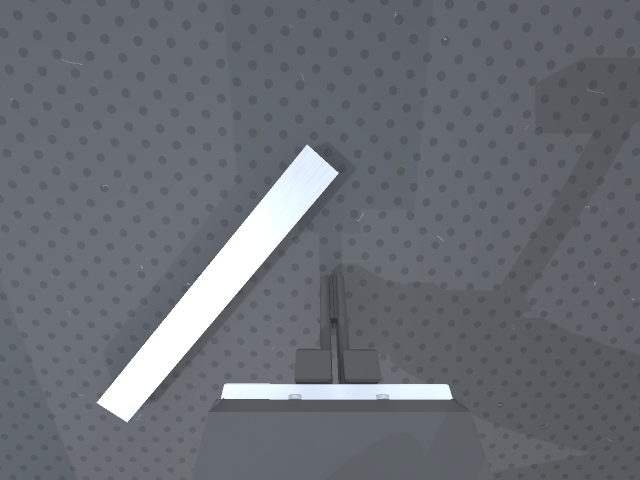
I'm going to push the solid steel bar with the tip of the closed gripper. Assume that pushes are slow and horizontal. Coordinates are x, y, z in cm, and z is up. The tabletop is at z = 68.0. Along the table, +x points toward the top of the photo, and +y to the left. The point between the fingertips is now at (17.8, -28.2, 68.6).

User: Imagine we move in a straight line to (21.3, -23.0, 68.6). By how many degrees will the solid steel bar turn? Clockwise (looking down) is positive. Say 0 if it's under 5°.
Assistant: -17

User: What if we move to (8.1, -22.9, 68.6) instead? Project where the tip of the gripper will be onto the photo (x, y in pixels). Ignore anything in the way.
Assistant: (250, 423)

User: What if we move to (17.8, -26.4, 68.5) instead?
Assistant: (300, 281)

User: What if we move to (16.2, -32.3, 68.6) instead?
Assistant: (398, 306)

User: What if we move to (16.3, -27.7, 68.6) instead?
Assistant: (323, 305)

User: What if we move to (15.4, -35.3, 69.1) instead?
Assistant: (450, 322)
